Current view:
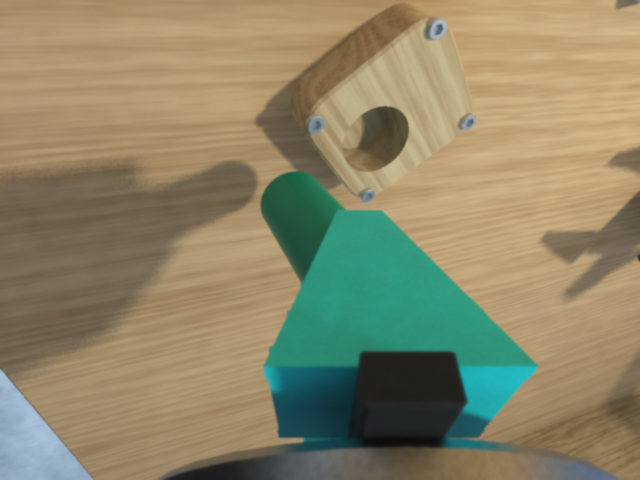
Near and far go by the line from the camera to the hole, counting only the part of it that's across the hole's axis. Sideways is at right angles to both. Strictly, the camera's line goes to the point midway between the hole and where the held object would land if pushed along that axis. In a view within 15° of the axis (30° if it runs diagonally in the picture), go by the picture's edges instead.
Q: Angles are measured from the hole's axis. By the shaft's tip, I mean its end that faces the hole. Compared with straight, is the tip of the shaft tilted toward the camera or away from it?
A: The tip is tilted 9° away from the camera.
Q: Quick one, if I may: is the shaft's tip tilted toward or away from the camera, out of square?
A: Away
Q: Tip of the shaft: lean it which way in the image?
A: Right
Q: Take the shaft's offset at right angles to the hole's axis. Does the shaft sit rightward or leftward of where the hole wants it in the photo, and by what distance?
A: Leftward, 39.8 mm
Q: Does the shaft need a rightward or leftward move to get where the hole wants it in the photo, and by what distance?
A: Rightward, 39.8 mm
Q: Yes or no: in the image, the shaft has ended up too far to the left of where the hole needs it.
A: Yes
